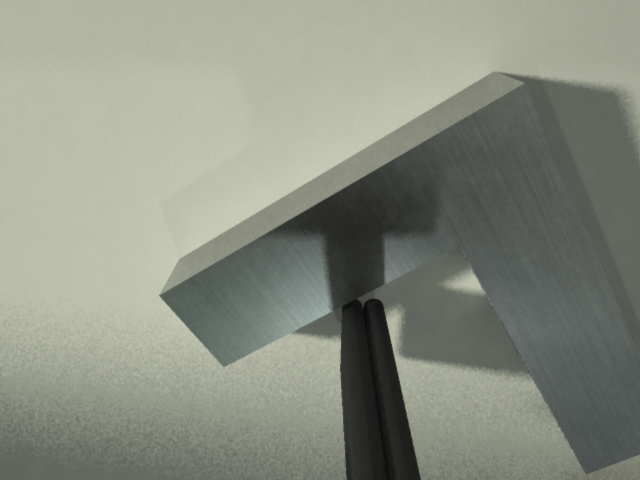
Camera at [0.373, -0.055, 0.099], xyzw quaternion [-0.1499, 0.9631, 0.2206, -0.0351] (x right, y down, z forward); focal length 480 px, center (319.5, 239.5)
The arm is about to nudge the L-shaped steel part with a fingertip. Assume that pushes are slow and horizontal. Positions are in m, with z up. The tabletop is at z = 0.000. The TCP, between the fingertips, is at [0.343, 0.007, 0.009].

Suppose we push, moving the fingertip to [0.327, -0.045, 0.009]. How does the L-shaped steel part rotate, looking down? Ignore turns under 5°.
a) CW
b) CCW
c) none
a

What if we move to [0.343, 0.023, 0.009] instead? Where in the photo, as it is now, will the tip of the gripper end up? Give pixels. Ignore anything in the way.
[338, 385]

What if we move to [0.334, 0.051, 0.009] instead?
[335, 468]
